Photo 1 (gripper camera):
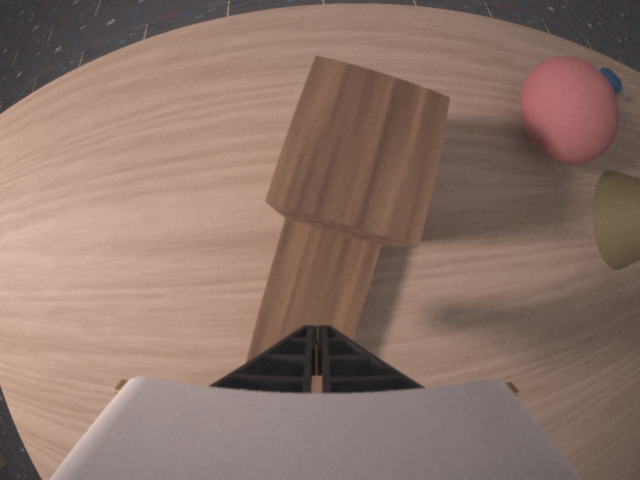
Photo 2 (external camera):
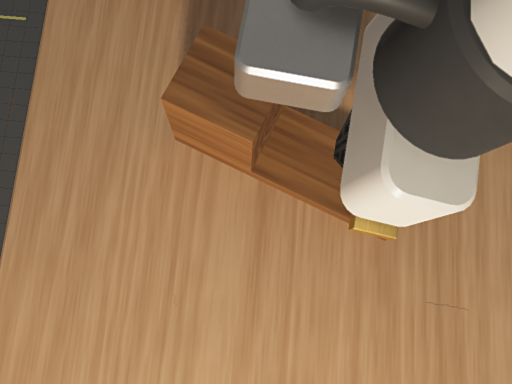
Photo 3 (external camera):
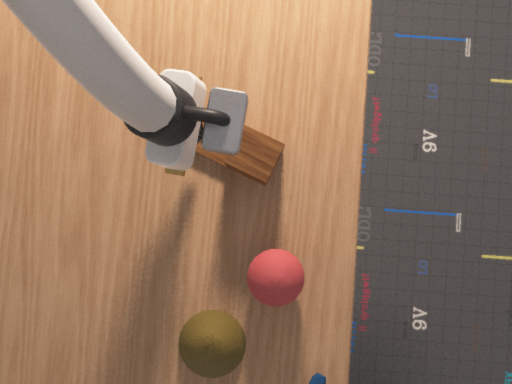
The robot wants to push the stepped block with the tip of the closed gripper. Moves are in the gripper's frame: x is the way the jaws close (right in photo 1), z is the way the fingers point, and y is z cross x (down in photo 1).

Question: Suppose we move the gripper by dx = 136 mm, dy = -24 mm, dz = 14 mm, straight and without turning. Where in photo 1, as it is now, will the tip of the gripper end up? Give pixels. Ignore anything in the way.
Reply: [559, 267]

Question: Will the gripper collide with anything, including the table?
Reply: No
